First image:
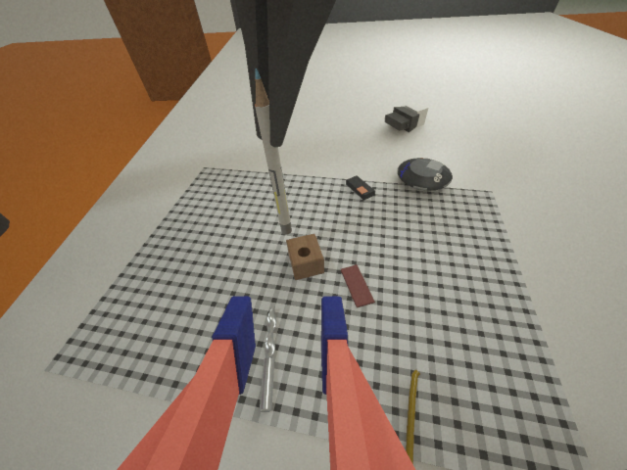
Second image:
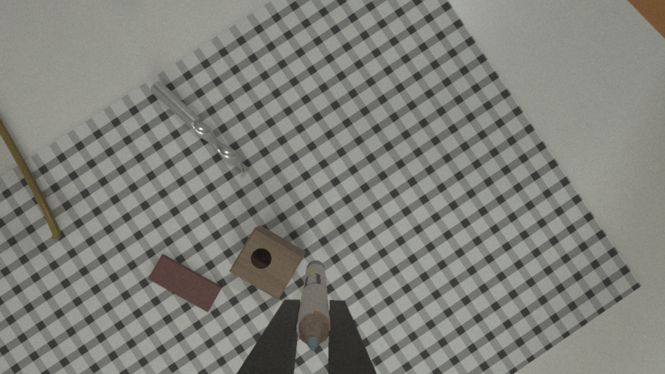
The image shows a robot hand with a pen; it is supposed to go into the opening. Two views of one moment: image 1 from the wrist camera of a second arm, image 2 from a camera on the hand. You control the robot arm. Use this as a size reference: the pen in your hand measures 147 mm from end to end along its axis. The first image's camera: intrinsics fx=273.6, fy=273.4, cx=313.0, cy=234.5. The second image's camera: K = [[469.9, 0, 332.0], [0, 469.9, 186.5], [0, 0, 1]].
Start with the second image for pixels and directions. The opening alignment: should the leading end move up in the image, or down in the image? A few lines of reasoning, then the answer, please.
Leading end at (315, 269), opening at (261, 258)
Gap along the axis ≈ 0.2 mm
Pushed straight in, it lands at (315, 269)
Its miss has a component of 10.8 px down in the image
Scale that way ≈ 1.72 px/mm
Offset = 10.8 / 1.72 = 6.3 mm
So: Up
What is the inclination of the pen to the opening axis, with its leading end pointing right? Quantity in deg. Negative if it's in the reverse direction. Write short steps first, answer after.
Leading end at (315, 269)
50 mm back along its center line: (315, 284)
If it were straight, that would be at (313, 284)
The difference has a component of 1.9 px right
At about 2.1 px/mm, that's 1.9 / 2.1 = 0.9 mm
Its back end leans asin(0.9 / 50) = 1° that way, so its leading end points left
So: -1
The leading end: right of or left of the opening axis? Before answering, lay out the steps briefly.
Leading end at (315, 269), opening at (261, 258)
Gap along the axis ≈ 0.2 mm
Pushed straight in, it lands at (315, 269)
Its miss has a component of 54.5 px right
Scale that way ≈ 1.71 px/mm
Offset = 54.5 / 1.71 = 31.9 mm
So: Right
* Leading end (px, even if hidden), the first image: (286, 231)
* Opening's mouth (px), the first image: (304, 251)
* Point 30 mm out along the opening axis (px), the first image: (301, 230)
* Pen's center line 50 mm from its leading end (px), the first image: (279, 192)
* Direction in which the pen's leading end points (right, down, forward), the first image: [0.06, 0.68, 0.74]
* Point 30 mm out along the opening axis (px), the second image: (253, 265)
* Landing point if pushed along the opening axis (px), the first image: (286, 231)
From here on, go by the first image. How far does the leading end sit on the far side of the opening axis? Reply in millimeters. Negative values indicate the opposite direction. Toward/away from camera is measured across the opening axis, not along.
29.4
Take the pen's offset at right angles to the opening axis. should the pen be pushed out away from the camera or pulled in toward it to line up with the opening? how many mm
pulled in toward the camera, 29.4 mm
